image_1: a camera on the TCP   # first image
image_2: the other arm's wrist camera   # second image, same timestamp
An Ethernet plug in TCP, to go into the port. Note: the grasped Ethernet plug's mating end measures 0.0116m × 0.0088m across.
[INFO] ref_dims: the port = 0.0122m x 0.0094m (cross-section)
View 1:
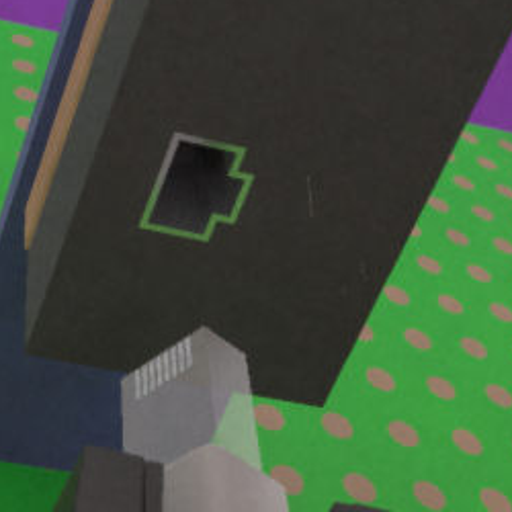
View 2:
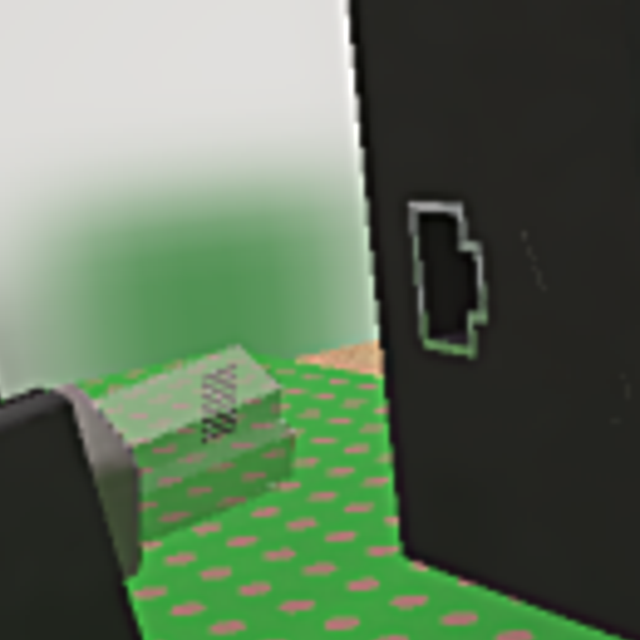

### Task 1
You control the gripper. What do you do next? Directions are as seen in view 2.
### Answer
Swing the Ethernet plug's rear end 8 deg up in the image, pivoting on its tip. Turn it 29 deg counterclockwise, as seen from its rear end. Move the Ethernet plug 8.7 mm up in the image and 2.0 mm closer to the camera. Then guide it straight in.
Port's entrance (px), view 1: (191, 188)
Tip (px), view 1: (182, 365)
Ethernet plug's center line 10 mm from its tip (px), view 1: (190, 449)
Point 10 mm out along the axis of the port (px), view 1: (201, 240)
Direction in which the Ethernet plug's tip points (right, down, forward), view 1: [-0.08, -0.56, 0.82]
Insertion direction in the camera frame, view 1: [-0.11, -0.44, 0.89]
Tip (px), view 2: (260, 416)
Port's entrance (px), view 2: (442, 277)
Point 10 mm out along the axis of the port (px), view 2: (348, 295)
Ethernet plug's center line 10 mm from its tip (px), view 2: (160, 456)
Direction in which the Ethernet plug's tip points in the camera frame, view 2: [0.78, -0.33, 0.54]
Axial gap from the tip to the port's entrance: 19.8 mm
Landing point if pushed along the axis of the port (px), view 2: (450, 374)
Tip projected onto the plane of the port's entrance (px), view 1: (166, 247)
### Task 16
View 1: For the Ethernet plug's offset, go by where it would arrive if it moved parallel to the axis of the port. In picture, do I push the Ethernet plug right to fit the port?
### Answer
Yes
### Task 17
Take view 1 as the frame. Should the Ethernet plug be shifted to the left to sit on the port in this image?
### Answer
No
